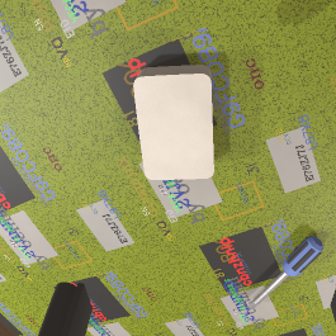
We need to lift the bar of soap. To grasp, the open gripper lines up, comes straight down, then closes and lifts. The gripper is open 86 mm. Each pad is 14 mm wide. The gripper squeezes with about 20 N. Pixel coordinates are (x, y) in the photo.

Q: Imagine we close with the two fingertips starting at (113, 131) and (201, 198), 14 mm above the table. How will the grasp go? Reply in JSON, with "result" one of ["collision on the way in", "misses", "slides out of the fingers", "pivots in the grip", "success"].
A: {"result": "slides out of the fingers"}
